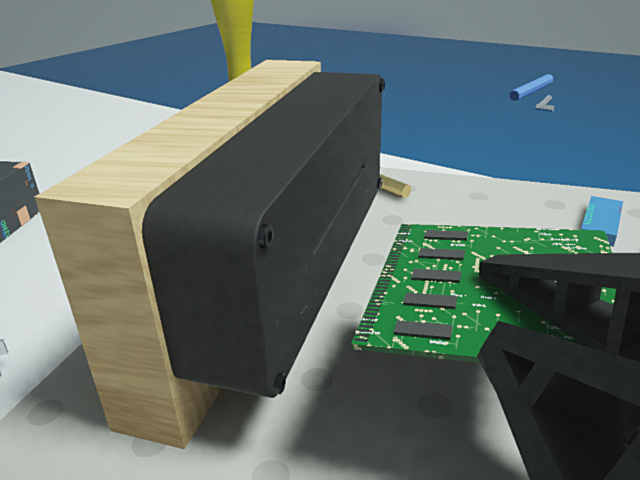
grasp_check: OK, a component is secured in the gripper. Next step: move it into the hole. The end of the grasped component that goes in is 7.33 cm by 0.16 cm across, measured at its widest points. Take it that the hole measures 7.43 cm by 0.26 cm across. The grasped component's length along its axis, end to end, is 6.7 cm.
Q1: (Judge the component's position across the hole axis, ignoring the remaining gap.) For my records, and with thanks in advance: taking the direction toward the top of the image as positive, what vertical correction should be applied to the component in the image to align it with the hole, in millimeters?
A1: +23 mm
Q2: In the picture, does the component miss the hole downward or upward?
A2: It misses downward in the picture.
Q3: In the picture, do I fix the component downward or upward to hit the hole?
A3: Fix it upward in the picture.
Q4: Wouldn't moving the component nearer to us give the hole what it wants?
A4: No
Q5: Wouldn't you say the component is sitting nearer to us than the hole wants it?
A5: Yes
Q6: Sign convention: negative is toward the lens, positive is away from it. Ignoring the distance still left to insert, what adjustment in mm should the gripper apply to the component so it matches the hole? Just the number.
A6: 35
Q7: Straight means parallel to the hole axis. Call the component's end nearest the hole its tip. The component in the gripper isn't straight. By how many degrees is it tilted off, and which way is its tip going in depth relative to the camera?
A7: 3°, tip away from the camera
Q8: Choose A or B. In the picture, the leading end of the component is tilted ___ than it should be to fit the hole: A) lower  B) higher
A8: A
